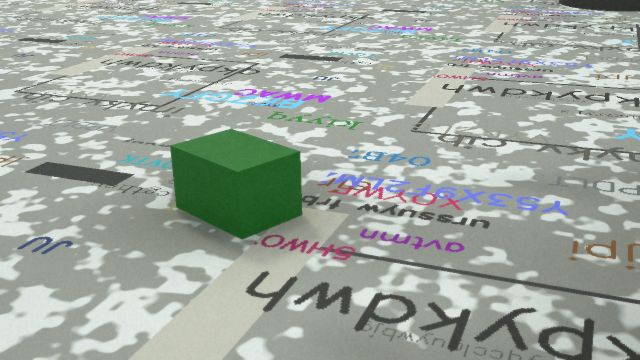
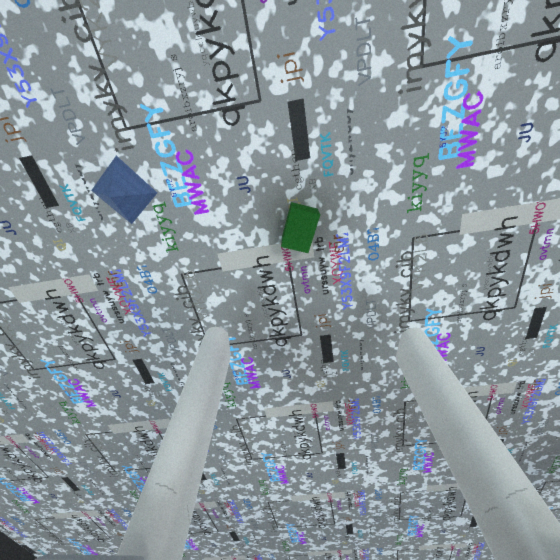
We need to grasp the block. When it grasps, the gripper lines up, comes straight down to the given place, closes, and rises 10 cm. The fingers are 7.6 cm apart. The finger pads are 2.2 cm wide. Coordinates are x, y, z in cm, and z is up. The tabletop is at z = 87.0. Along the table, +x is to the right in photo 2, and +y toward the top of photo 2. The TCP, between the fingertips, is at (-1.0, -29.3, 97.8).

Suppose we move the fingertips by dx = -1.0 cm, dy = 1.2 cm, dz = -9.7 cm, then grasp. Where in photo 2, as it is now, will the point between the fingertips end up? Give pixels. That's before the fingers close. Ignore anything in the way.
(288, 244)

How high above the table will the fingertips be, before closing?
1.1 cm

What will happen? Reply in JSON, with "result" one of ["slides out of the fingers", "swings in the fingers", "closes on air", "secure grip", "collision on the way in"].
{"result": "secure grip"}
